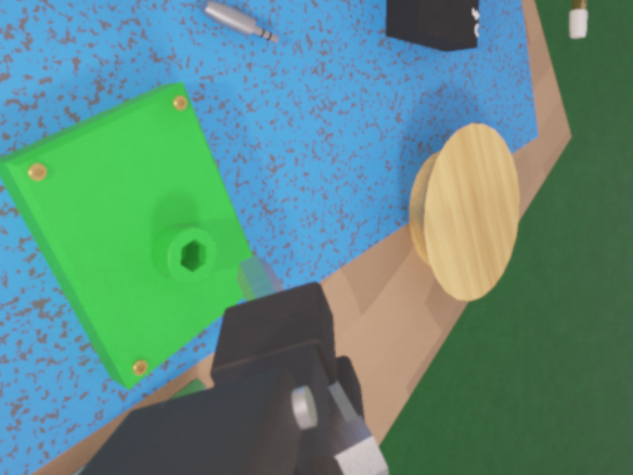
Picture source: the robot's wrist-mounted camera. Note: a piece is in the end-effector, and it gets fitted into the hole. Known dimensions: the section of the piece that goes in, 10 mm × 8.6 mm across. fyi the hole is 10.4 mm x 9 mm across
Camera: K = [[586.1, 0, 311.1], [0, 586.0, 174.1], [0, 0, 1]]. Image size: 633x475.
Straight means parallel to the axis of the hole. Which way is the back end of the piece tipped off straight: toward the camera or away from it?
The back end is tipped toward the camera.
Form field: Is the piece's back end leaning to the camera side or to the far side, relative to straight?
The back end leans 21.0° to the camera side.
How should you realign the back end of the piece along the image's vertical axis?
Tilt it up
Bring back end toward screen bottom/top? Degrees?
Toward screen top, 19.7°
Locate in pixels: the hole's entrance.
(193, 255)
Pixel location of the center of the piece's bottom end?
(252, 270)
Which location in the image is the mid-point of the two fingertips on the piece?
(294, 349)
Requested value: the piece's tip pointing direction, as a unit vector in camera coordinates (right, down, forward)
[-0.29, -0.25, 0.92]
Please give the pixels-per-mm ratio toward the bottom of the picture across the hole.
3.3
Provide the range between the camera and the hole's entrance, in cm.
18.7 cm
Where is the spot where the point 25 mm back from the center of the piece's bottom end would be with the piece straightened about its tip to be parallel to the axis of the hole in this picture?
(316, 286)
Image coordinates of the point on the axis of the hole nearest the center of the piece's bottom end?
(252, 270)
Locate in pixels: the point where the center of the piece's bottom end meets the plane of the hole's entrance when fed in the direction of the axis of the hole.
(193, 255)
